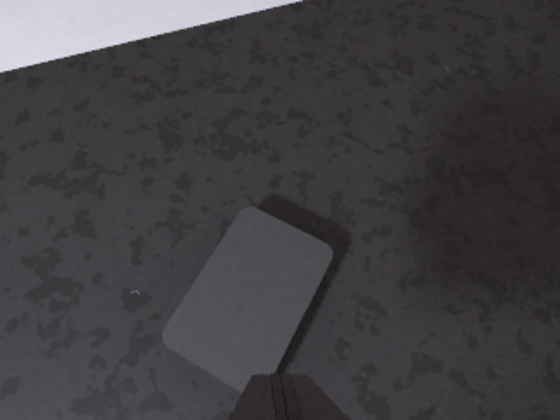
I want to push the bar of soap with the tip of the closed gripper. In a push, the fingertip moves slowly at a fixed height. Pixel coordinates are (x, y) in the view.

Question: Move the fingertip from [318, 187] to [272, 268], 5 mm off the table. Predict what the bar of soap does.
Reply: It slides along with almost no turn.
